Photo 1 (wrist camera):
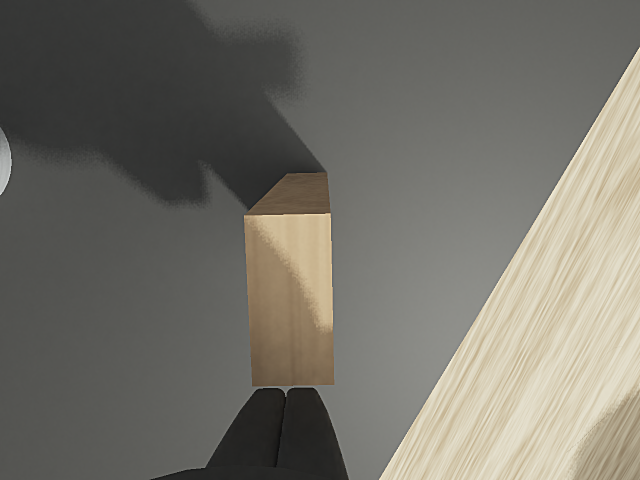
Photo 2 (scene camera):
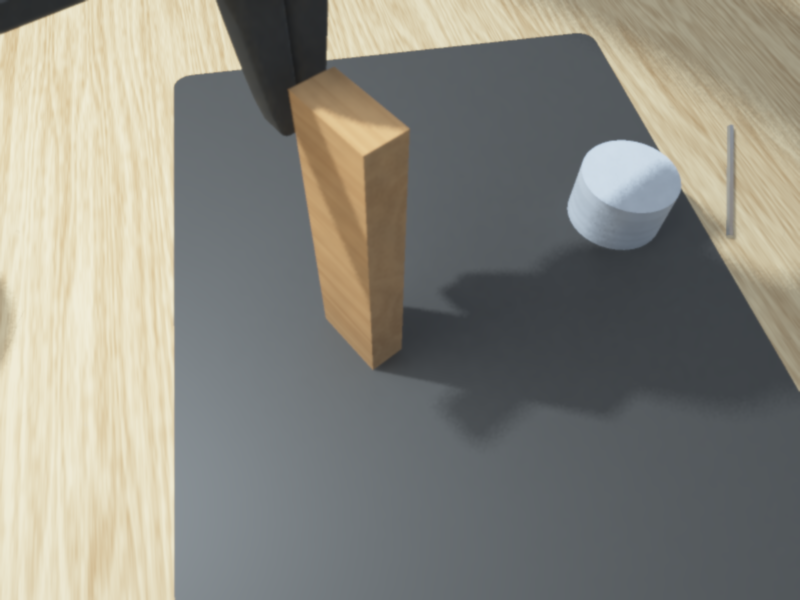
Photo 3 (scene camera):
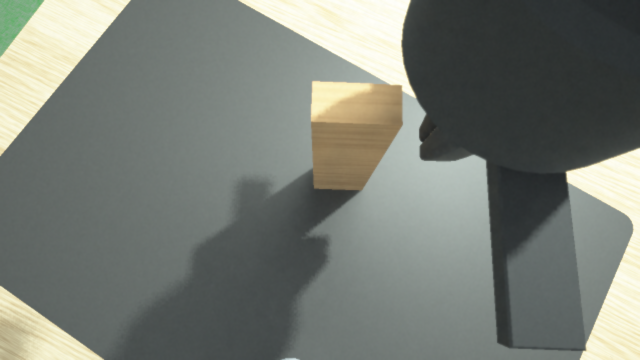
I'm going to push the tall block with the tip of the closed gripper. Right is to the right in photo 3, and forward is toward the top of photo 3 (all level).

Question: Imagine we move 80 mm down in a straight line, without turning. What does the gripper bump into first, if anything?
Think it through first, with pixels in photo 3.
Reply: Path of the gripper's tip: (434, 144) to (394, 184)
Height above the table: 84 mm to 4 mm
After 37 mm, the body of the gripper hits the tall block at (401, 84).
Answer: The tall block
